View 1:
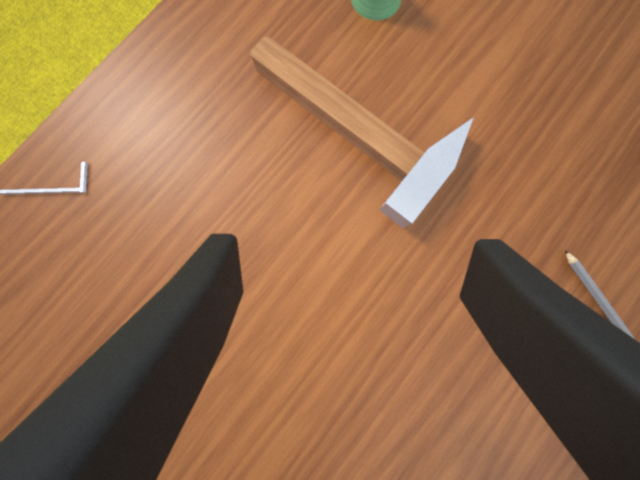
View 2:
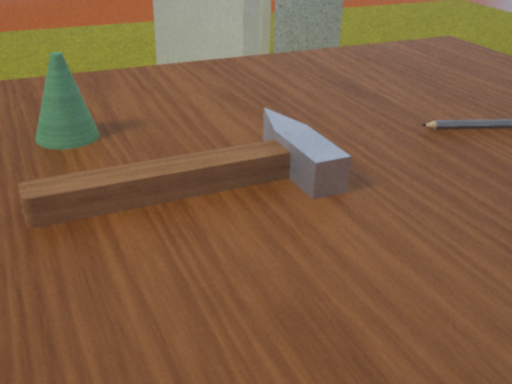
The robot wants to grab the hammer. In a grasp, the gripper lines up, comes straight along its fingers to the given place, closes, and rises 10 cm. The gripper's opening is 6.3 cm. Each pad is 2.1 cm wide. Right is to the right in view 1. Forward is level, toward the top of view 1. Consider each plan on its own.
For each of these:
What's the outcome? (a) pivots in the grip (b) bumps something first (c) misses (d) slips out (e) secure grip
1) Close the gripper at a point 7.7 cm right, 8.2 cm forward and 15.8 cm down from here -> d
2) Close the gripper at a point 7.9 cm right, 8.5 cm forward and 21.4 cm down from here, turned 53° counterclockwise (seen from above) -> b
